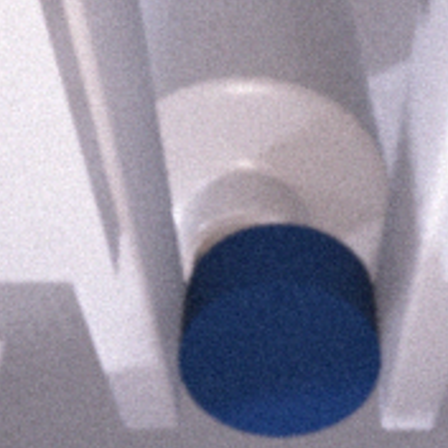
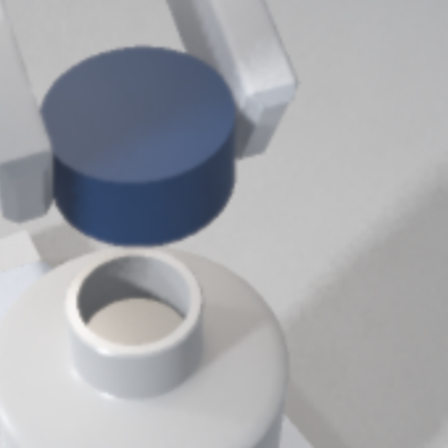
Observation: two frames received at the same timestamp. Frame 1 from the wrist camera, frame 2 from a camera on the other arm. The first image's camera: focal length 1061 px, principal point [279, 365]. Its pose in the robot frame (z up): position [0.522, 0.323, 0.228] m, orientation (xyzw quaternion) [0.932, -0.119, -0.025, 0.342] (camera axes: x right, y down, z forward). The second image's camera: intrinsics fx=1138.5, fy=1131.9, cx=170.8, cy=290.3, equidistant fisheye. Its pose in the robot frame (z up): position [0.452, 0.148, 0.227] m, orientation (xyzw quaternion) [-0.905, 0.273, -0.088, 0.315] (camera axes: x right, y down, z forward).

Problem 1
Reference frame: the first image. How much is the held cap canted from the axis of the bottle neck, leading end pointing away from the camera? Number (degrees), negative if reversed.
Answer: -1
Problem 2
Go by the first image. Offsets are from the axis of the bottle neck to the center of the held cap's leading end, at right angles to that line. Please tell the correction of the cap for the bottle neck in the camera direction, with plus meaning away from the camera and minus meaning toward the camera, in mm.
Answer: +6.5 mm
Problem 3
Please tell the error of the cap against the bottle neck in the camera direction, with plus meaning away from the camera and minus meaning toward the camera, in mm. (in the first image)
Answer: -6.5 mm
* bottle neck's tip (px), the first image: [247, 269]
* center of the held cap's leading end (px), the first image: [279, 301]
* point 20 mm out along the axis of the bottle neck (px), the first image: [249, 355]
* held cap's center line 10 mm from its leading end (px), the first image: [279, 350]
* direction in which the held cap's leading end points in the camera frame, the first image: [0.00, -0.65, 0.76]
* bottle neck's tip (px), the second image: [133, 299]
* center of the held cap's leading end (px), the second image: [143, 177]
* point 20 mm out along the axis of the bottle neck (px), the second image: [127, 204]
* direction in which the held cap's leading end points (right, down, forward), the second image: [0.04, 0.60, 0.80]
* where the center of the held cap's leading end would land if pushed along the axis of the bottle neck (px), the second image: [146, 258]
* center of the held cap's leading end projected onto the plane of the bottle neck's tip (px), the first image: [275, 230]
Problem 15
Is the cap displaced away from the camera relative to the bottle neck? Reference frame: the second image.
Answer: Yes
